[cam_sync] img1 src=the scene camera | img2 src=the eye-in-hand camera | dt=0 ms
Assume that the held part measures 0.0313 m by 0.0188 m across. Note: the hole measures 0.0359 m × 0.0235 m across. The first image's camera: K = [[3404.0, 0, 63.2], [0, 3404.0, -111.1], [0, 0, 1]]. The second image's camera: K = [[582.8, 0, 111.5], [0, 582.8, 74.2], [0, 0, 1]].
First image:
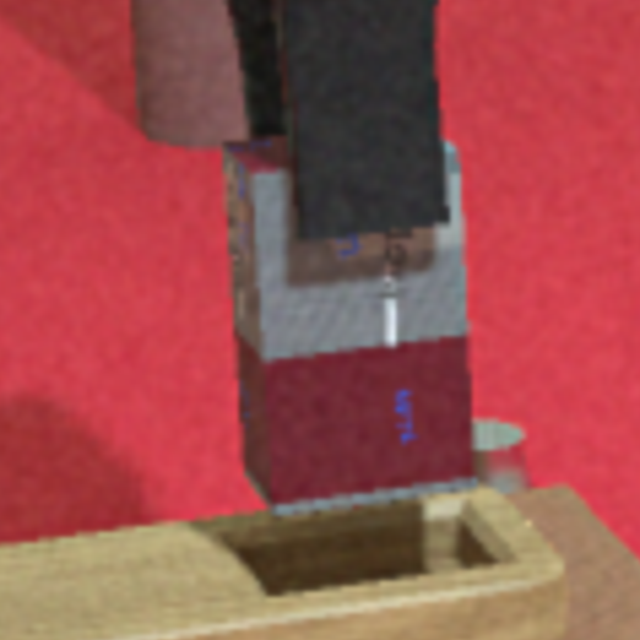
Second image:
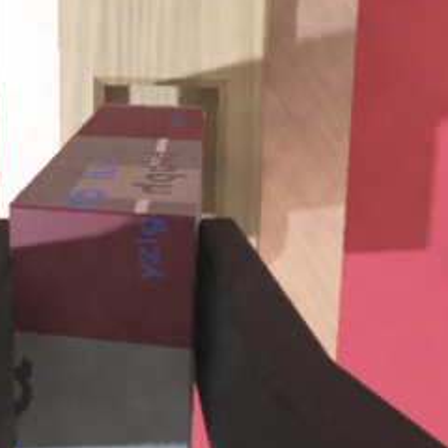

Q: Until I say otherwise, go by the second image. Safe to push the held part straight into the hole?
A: Yes. It's lined up and straight, so guide it straight in.
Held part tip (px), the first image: [358, 483]
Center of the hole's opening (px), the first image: [367, 546]
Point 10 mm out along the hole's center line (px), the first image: [363, 483]
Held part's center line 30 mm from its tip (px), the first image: [347, 292]
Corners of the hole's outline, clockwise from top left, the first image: [234, 534], [457, 503], [504, 558], [271, 591]
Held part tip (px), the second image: [152, 185]
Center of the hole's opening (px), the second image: [158, 172]
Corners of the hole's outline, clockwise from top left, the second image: [103, 85], [218, 89], [213, 259], [103, 250]
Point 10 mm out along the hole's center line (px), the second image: [153, 189]
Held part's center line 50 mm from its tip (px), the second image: [104, 341]
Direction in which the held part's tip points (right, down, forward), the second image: [0.17, -0.15, 0.97]
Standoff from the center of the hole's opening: 10.3 mm
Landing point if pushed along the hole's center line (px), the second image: [157, 169]
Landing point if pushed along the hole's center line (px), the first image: [362, 547]
